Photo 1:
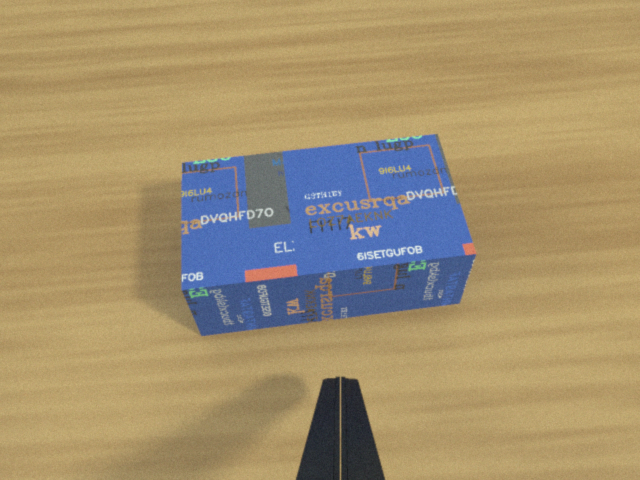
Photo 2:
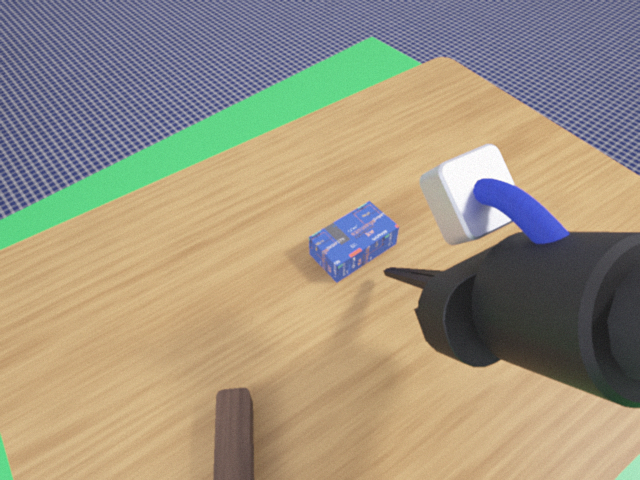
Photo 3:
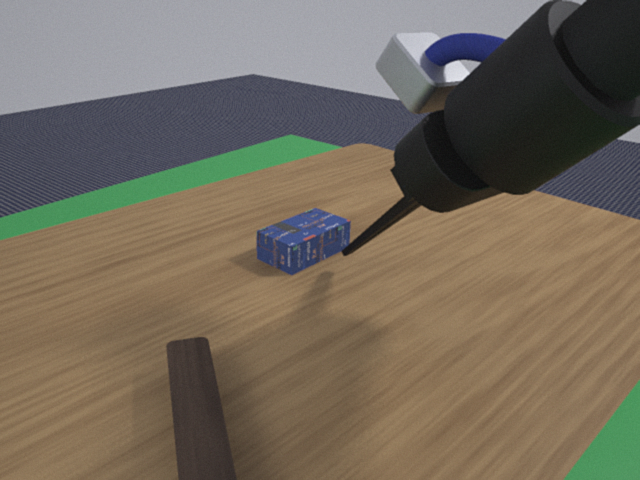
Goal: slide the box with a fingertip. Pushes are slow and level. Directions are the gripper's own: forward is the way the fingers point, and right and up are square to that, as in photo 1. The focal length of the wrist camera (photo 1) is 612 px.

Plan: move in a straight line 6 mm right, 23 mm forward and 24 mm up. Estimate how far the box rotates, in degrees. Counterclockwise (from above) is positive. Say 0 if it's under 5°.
11

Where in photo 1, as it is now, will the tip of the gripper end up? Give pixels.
(364, 255)
